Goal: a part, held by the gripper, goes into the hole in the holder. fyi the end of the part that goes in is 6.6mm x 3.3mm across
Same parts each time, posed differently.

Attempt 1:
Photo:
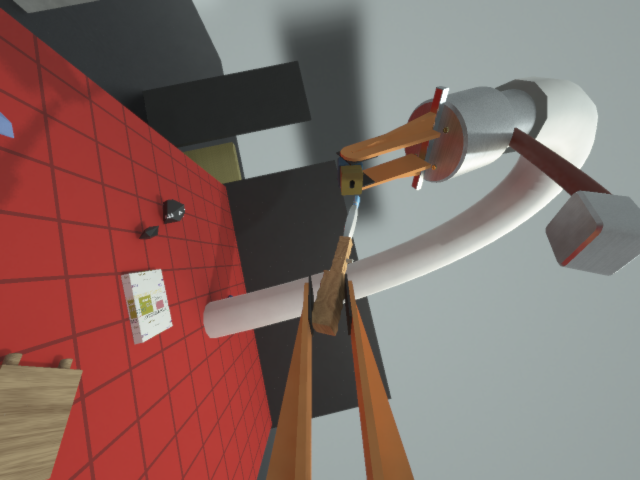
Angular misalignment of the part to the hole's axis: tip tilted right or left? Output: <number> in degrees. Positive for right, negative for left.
19
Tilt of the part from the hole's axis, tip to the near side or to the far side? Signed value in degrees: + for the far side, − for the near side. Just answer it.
-4
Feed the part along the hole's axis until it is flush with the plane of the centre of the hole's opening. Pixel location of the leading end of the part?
(355, 191)

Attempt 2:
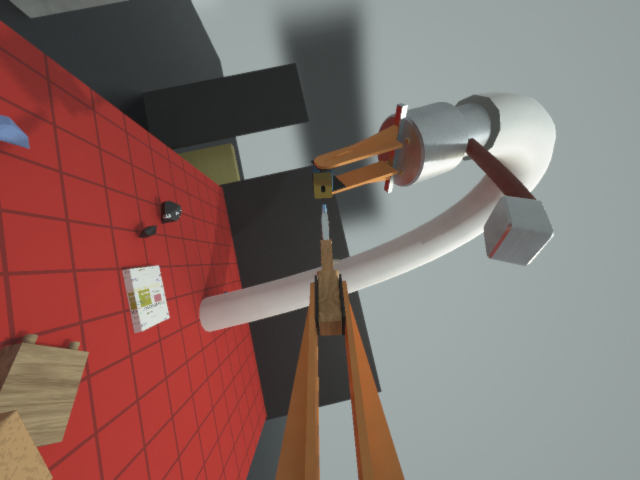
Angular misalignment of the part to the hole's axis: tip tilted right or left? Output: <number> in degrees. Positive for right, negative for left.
0
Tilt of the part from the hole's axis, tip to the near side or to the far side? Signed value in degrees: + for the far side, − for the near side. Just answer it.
0
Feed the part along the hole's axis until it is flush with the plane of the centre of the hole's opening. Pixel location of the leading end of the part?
(323, 189)

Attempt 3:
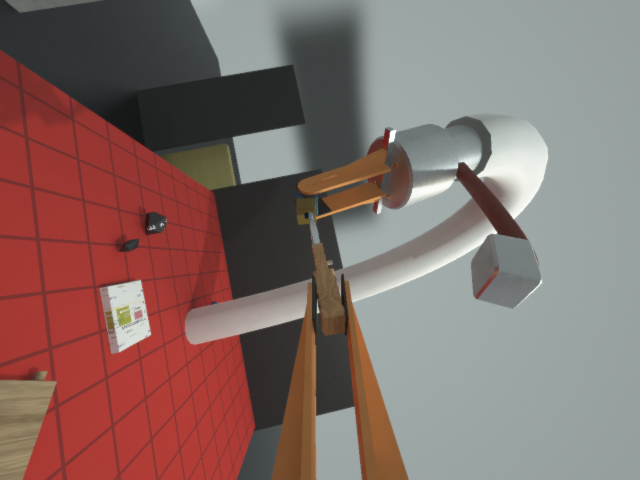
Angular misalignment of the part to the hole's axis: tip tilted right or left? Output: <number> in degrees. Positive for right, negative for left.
-7
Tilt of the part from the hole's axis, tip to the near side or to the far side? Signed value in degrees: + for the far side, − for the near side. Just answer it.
6
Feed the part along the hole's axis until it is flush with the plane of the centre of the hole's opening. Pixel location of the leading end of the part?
(310, 213)

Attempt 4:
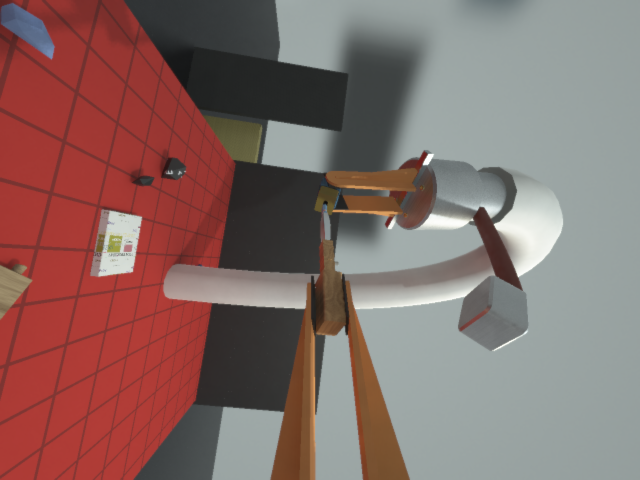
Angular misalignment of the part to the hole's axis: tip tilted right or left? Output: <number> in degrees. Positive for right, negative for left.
-13
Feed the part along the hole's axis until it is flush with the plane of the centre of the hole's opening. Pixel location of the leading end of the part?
(326, 198)

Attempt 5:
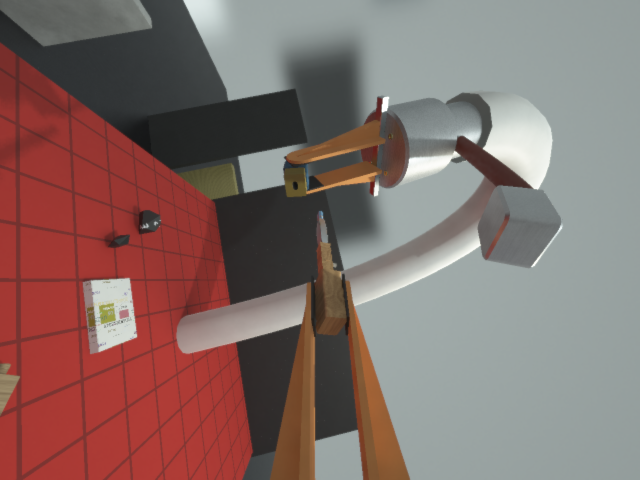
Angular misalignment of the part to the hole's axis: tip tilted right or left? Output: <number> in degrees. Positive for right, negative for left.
-3
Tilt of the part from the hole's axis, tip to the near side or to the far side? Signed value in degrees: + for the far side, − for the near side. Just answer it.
0
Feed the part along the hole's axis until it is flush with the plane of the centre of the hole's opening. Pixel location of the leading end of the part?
(319, 209)

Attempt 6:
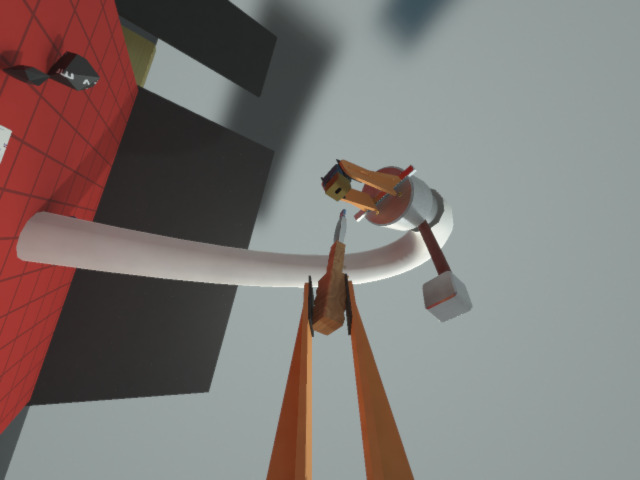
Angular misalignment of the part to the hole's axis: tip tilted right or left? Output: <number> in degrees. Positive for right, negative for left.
10
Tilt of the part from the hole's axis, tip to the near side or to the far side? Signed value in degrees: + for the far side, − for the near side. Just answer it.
5
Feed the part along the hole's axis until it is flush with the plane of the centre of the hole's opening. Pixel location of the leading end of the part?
(340, 191)

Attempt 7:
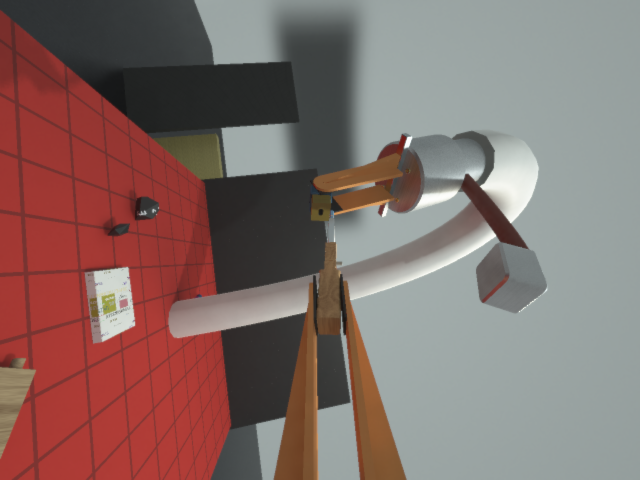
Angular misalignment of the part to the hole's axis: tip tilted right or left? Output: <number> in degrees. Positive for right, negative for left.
4
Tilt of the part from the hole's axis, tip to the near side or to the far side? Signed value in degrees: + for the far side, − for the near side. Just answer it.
5
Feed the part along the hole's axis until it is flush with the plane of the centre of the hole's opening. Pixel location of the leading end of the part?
(331, 209)

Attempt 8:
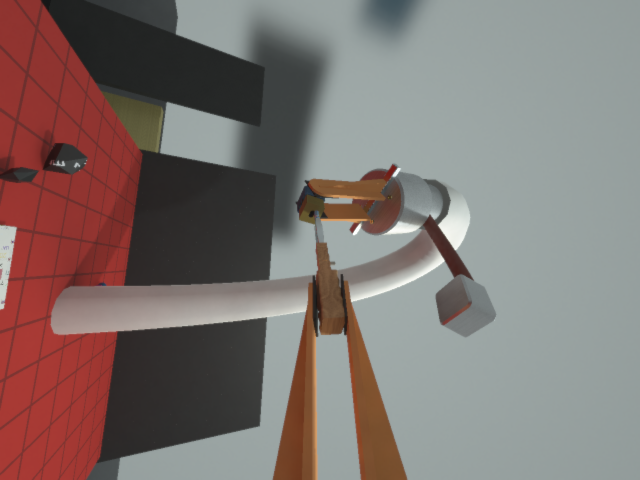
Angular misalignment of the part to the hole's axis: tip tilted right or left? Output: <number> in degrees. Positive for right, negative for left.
-1
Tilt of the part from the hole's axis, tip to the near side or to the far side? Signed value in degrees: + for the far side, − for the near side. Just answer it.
2
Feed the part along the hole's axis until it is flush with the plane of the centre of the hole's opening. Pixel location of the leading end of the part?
(316, 213)
